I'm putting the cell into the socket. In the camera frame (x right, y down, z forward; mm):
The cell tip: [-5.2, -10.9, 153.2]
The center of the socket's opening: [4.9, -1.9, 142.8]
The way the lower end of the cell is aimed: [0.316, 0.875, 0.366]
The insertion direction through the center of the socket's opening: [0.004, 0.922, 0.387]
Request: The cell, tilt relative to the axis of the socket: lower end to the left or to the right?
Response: Right
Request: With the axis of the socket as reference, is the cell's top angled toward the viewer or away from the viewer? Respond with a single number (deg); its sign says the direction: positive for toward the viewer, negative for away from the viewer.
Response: -0.1
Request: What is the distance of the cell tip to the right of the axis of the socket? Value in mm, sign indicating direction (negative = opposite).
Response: -10.1
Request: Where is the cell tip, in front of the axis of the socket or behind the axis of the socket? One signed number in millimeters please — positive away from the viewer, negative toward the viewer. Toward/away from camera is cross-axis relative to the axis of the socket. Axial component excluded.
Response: +13.1
